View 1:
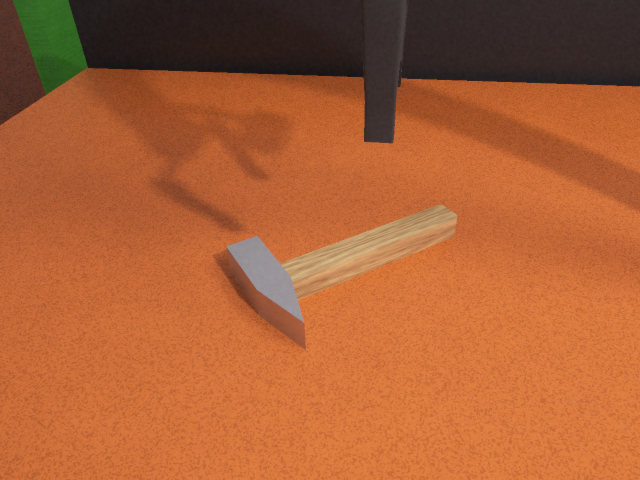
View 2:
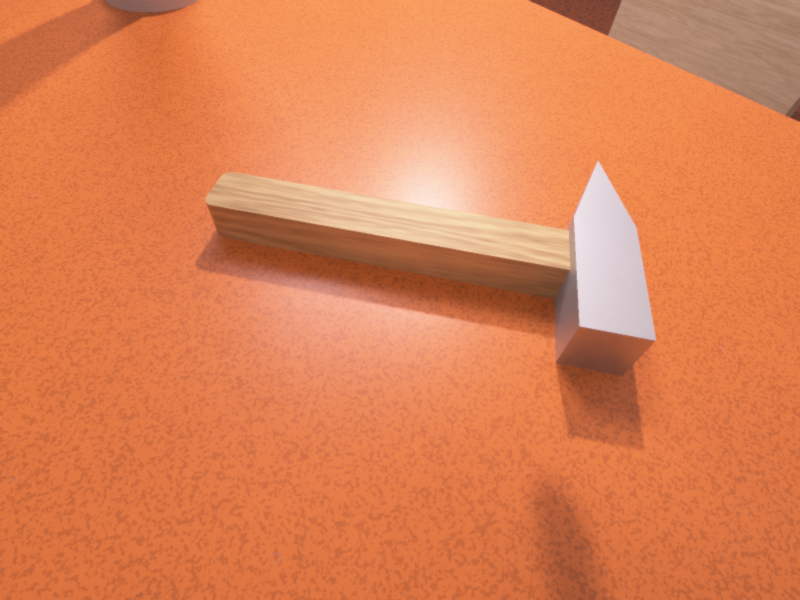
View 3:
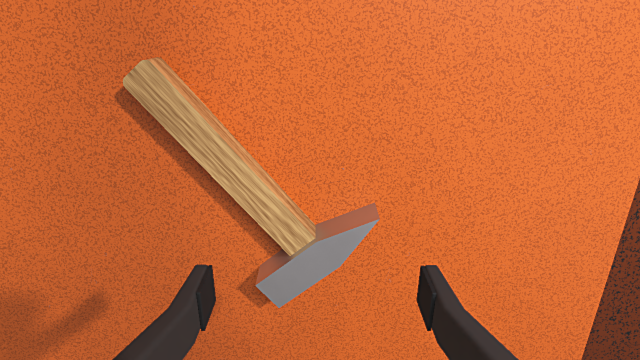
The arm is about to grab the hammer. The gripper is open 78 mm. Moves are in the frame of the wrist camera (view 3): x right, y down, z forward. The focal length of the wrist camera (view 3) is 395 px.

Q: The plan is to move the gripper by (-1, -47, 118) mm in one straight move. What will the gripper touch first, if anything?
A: Nothing

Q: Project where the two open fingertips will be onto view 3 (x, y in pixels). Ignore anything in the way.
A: (259, 168) and (373, 169)
